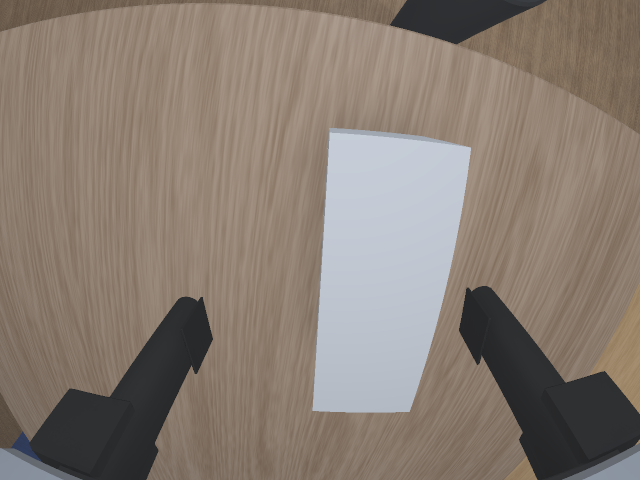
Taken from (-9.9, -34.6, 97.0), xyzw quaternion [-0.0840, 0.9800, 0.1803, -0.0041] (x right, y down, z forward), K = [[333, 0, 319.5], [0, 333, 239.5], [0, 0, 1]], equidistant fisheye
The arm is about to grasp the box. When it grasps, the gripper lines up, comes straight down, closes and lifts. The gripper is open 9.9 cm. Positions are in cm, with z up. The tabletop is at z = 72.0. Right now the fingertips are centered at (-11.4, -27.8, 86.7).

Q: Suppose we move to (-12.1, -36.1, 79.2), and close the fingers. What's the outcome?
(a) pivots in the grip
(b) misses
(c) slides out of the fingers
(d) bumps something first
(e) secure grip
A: b

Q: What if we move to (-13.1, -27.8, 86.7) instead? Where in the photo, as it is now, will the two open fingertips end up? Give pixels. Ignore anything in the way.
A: (250, 327) and (497, 313)

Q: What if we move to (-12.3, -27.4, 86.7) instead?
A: (229, 331) and (477, 320)

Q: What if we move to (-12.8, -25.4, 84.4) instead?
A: (251, 337) and (455, 328)

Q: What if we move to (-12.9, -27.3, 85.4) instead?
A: (250, 317) and (477, 306)

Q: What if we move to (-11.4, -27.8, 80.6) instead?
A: (243, 256) and (424, 250)

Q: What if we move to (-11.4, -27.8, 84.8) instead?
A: (221, 294) and (447, 286)

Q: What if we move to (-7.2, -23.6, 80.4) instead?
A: (177, 303) and (334, 302)
